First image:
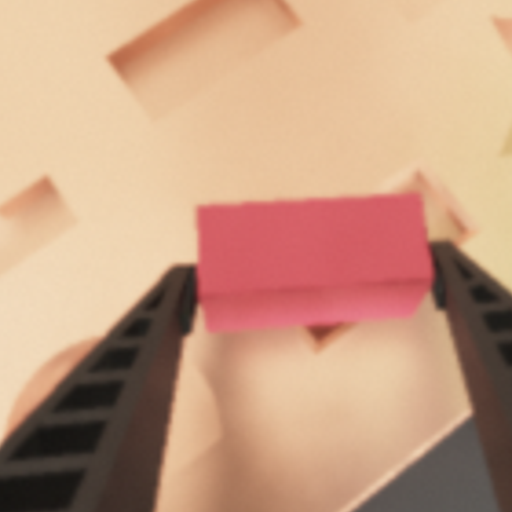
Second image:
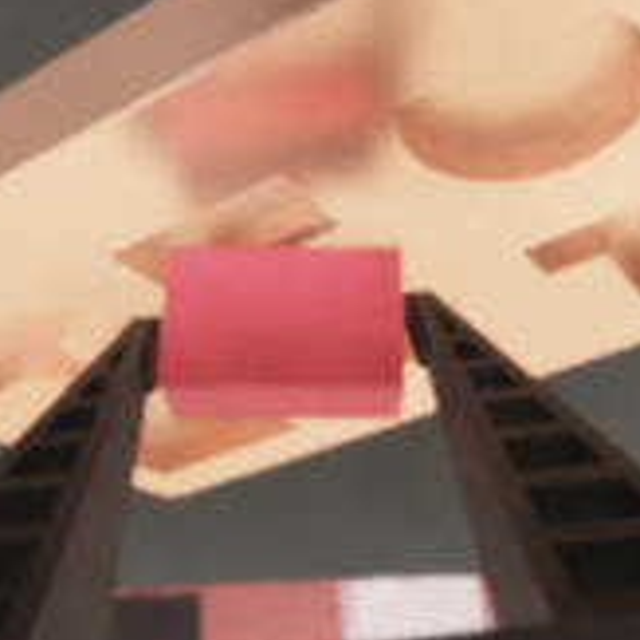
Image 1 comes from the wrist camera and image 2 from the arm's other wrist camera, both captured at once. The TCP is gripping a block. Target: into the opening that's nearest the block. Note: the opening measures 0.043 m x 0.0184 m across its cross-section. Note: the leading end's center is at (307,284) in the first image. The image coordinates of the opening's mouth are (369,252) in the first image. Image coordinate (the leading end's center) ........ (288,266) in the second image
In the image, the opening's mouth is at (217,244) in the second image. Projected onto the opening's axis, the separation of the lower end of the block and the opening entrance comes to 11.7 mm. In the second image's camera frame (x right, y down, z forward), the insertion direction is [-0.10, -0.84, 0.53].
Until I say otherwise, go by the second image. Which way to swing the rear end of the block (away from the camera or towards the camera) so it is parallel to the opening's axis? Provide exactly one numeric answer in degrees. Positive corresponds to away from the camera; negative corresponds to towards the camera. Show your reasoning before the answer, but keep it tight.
Leading end at (288,266)
20 mm back along its center line: (284,366)
If it were straight, that would be at (296,362)
The difference has a component of 4.6 px away from the camera
At about 2.46 px/mm, that's 4.6 / 2.46 = 1.9 mm
Its rear end leans asin(1.9 / 20) = 5° that way, so its leading end points towards the camera
So: -5

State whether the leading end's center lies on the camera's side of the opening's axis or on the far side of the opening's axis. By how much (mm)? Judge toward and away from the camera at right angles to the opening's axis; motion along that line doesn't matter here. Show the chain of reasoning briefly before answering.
The second image: leading end at (288,266), opening at (217,244)
The first image: leading end at (307,284), opening at (369,252)
Let g be the gap along the axis, d the offset away from the second image's camera, and s the offset to the right in the second image
s ≈ 13.6 mm
In the second image it looks 4.6 mm out along the axis: 0.84 g + 0.54 d - 0.02 s = 4.6
In the first image it looks -7.7 mm out along the axis: 0.22 g + 0.97 d - 0.11 s = -7.7
Solving: g = 11.6 mm, d = -9.0 mm
So: Camera's side, 9.0 mm

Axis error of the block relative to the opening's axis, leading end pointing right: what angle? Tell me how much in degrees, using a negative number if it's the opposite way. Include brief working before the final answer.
Leading end at (288,266)
20 mm back along its center line: (284,366)
If it were straight, that would be at (296,362)
The difference has a component of 11.5 px left
At about 5.57 px/mm, that's 11.5 / 5.57 = 2.1 mm
Its rear end leans asin(2.1 / 20) = 6° that way, so its leading end points right
So: 6

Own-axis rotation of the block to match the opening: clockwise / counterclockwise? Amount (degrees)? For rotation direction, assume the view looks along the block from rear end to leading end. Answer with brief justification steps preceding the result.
Across its leading end, its midline runs from (181,266) to (396,266)
Matched to the opening, that would run from (204,290) to (382,240)
So it's rolled about 32° clockwise
So: Counterclockwise, 32°

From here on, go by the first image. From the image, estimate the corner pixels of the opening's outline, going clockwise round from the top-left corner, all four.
(268,276), (419,166), (469,228), (317,342)

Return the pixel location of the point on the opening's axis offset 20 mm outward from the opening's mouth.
(371,230)

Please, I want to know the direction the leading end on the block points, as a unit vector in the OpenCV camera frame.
[-0.12, 0.37, 0.92]

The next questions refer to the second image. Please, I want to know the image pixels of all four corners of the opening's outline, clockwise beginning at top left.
(106,264), (277,182), (330,225), (166,297)

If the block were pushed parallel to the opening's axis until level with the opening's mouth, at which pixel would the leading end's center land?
(284,215)

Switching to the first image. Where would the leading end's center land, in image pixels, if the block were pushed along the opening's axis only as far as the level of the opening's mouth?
(309,294)
